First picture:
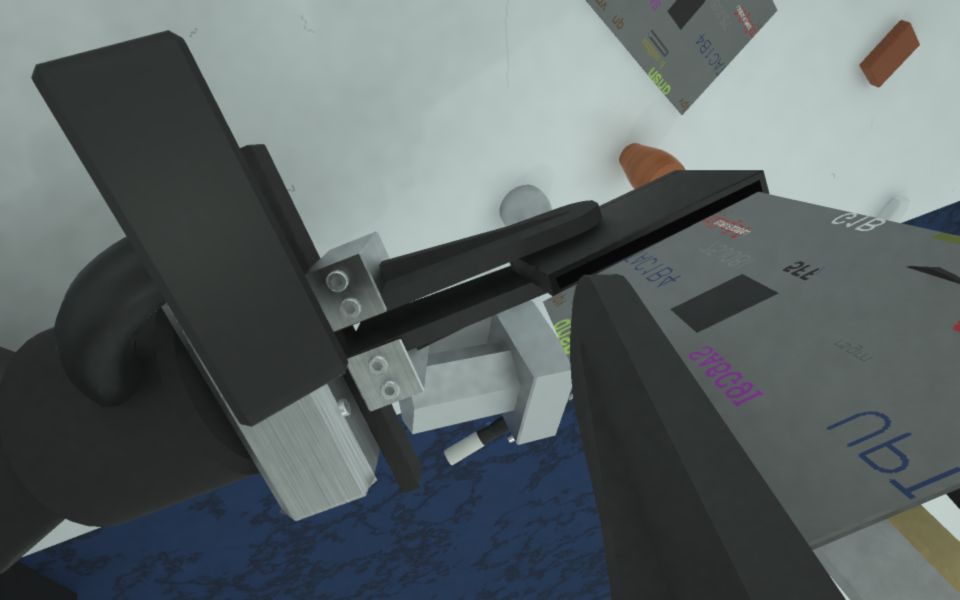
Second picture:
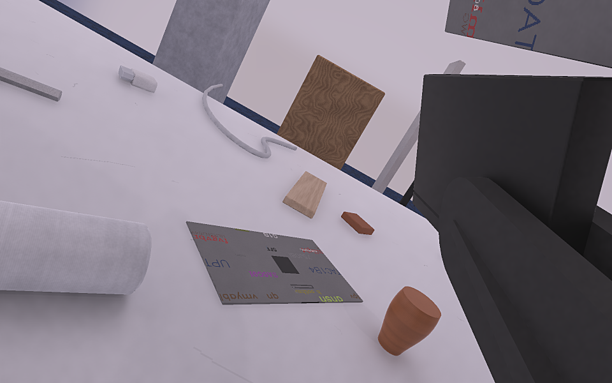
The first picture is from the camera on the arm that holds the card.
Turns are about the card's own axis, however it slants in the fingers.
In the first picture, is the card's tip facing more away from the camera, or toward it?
Away

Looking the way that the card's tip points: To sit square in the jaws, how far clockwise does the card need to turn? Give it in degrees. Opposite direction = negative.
26.9
